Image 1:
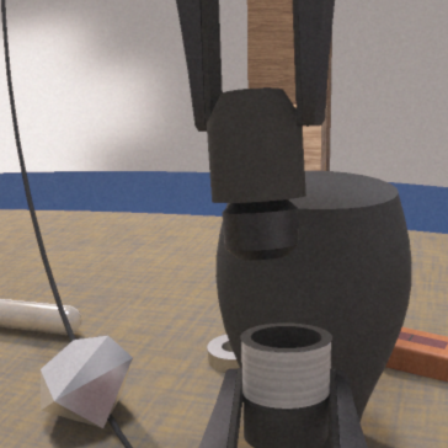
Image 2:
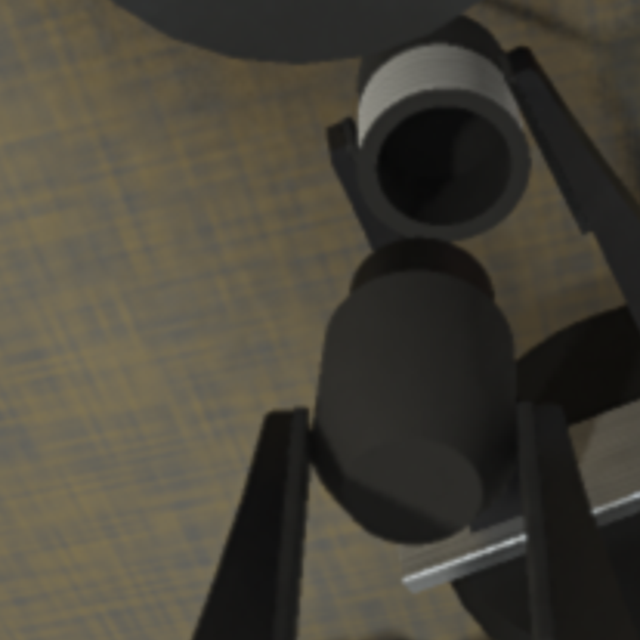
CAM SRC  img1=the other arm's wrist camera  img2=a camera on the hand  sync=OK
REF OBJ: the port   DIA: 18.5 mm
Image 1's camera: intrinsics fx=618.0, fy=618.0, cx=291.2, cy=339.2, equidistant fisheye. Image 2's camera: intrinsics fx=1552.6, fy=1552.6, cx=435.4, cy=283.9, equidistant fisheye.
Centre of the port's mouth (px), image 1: (286, 336)
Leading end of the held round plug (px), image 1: (262, 255)
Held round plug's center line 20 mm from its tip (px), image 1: (257, 173)
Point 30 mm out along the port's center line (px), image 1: (287, 220)
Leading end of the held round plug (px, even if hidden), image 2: (422, 288)
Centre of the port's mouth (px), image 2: (444, 167)
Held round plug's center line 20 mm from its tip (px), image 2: (417, 381)
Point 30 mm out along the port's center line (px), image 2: (458, 284)
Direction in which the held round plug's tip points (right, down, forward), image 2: [0.02, -0.54, 0.84]
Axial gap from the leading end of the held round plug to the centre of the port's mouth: 21.8 mm
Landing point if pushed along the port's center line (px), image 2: (415, 203)
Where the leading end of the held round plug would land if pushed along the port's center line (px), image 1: (263, 340)
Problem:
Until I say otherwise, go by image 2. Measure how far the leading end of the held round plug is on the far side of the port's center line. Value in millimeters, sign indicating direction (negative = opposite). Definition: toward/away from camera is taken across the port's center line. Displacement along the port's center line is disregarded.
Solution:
5.2
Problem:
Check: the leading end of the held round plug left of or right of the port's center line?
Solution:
Left
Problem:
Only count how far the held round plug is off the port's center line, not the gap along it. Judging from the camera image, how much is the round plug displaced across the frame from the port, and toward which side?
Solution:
4.4 mm toward the left
